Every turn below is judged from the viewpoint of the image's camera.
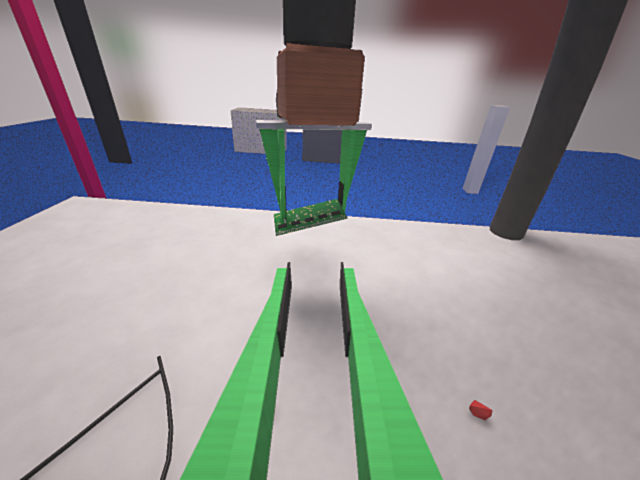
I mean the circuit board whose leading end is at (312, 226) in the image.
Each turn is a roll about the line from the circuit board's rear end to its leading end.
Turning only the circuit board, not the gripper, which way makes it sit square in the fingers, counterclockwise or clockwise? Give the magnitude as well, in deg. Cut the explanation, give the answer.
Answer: 13° clockwise
